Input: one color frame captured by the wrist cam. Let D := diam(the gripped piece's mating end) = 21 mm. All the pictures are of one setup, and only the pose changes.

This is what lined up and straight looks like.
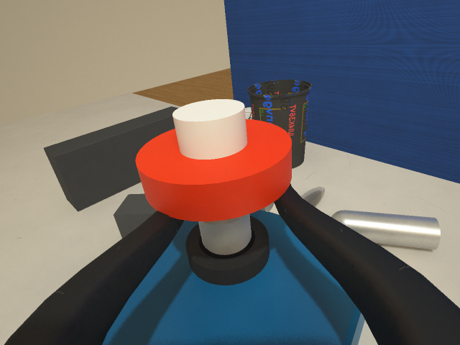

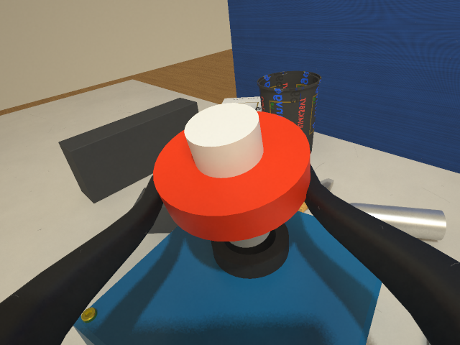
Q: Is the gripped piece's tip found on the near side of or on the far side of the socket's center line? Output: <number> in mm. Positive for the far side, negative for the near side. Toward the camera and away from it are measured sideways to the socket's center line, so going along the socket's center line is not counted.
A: -0.5

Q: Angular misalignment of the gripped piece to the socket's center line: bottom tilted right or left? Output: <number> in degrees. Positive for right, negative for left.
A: 5
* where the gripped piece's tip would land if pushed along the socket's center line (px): (248, 235)

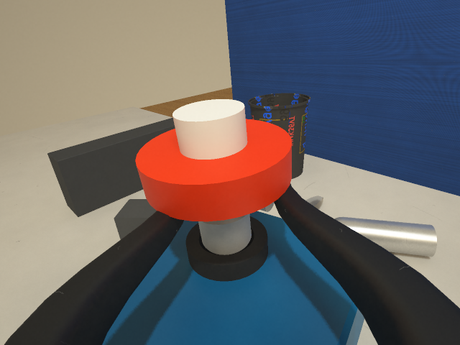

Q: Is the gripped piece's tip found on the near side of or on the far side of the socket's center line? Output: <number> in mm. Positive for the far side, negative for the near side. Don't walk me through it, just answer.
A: -2.2

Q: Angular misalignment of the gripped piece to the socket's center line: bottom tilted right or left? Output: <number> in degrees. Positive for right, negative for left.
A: 1
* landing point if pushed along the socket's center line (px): (227, 239)

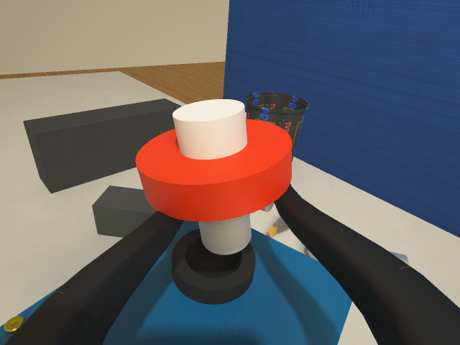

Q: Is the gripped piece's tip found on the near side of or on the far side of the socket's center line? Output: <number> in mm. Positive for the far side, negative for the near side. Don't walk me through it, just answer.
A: 4.4

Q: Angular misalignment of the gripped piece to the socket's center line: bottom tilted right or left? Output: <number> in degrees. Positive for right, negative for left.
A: 10
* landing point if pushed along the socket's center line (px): (225, 248)
